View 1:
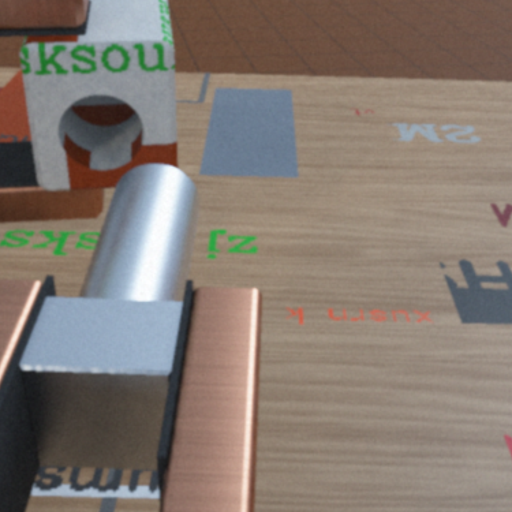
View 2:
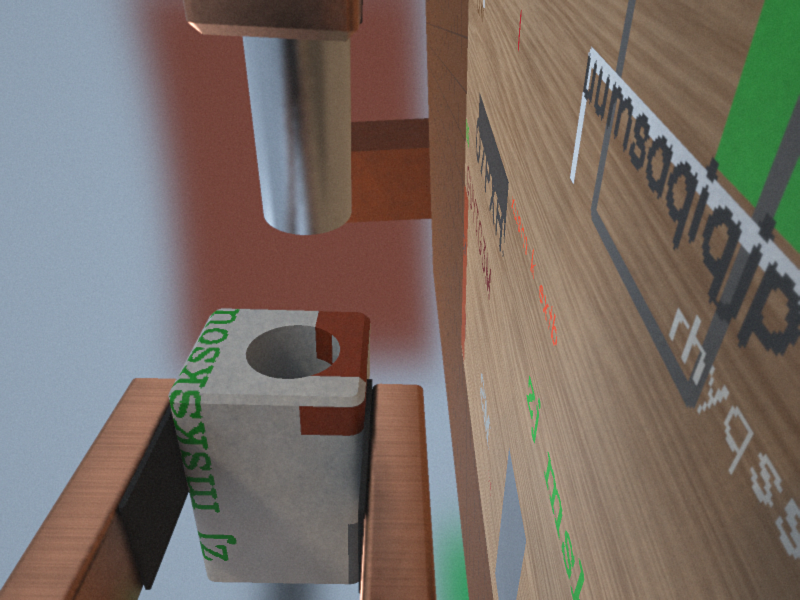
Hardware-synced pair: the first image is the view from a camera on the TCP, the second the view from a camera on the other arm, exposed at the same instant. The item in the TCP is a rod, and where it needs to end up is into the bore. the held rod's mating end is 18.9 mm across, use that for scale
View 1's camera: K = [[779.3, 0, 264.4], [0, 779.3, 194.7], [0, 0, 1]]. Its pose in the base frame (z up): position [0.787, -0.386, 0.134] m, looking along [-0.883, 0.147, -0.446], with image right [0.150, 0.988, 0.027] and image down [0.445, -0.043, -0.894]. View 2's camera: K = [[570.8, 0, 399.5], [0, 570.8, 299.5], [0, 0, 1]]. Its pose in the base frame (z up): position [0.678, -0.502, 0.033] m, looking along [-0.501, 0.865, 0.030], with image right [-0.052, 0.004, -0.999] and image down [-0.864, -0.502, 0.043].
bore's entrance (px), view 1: [101, 133]
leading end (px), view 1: [157, 201]
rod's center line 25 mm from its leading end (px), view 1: [139, 271]
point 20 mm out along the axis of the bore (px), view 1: [99, 174]
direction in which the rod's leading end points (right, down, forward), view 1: [0.02, -0.53, 0.85]
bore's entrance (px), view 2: [293, 350]
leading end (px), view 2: [308, 210]
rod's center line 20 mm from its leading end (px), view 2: [302, 122]
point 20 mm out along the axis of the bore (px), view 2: [287, 270]
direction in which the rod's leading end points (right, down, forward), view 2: [-0.05, 0.77, 0.64]
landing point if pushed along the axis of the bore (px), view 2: [313, 320]
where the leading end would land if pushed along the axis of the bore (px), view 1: [153, 141]

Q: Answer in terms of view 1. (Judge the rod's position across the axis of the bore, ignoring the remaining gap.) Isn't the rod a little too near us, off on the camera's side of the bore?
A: No

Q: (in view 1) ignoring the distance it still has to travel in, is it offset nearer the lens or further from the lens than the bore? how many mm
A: further from the lens, 2.1 mm

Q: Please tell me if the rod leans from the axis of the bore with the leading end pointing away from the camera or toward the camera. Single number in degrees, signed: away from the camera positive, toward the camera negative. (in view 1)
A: -1

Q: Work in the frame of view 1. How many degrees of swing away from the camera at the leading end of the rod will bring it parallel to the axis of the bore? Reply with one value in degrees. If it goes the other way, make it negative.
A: 1

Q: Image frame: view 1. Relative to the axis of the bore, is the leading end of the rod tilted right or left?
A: right

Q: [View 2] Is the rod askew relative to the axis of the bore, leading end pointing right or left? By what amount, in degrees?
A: right, 1°

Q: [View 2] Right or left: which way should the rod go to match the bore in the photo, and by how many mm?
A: Left, 4.9 mm
